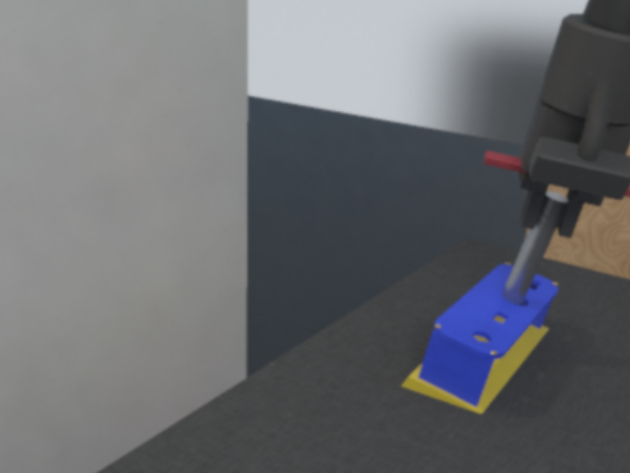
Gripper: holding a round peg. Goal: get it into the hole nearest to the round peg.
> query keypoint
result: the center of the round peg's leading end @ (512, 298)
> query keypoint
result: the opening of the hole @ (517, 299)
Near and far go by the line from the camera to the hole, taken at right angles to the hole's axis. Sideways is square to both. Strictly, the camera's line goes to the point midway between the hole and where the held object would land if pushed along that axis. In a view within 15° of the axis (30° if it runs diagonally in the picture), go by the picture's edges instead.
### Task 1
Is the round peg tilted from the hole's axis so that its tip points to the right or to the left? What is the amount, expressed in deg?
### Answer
3.3° left
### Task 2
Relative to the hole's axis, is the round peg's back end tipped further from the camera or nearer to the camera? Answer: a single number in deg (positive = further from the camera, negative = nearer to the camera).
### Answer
1.5
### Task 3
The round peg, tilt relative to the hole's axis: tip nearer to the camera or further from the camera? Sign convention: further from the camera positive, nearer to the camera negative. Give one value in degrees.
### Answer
-1.5
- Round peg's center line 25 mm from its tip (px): (523, 272)
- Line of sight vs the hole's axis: 64.5°
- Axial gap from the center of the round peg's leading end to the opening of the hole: 0.8 mm
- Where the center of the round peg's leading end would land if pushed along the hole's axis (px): (512, 298)
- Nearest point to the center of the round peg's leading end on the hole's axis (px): (517, 299)
